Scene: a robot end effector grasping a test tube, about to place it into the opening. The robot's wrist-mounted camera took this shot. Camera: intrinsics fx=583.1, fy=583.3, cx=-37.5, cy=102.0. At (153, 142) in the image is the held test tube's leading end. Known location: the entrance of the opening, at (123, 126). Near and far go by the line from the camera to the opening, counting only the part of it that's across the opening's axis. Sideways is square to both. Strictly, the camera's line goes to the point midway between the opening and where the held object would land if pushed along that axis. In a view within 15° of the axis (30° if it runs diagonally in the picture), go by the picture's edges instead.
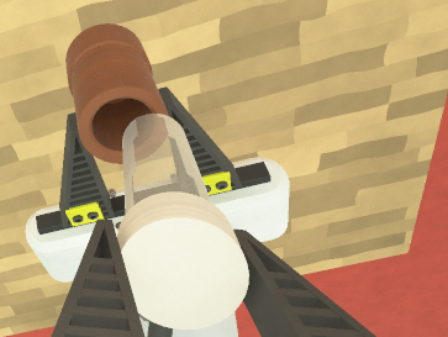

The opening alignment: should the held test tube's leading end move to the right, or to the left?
left
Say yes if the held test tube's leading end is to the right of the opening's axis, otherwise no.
yes
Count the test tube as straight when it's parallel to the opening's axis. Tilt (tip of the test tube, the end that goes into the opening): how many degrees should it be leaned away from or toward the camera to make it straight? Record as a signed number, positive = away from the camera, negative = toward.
-15.5°
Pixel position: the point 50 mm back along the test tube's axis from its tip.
(164, 192)
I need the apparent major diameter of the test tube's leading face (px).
57 px
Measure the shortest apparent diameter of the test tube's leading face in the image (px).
52 px
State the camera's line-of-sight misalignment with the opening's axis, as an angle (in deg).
31.4 degrees
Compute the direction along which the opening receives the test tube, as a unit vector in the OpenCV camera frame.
[0.10, -0.47, 0.88]
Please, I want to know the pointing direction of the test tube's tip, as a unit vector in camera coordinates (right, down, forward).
[0.24, -0.24, 0.94]
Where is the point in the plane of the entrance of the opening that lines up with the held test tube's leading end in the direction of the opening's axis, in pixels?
(147, 122)
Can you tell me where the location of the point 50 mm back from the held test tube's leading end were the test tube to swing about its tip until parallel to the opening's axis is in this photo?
(184, 227)
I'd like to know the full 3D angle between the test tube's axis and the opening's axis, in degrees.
15.7 degrees
